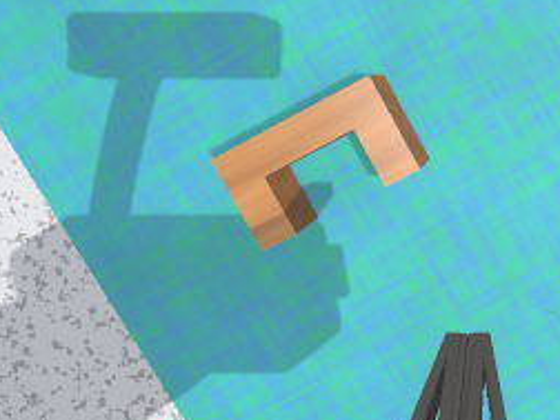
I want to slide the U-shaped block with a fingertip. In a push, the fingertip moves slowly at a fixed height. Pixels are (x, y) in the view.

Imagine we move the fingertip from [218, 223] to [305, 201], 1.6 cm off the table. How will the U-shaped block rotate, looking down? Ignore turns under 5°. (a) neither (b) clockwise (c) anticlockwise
c
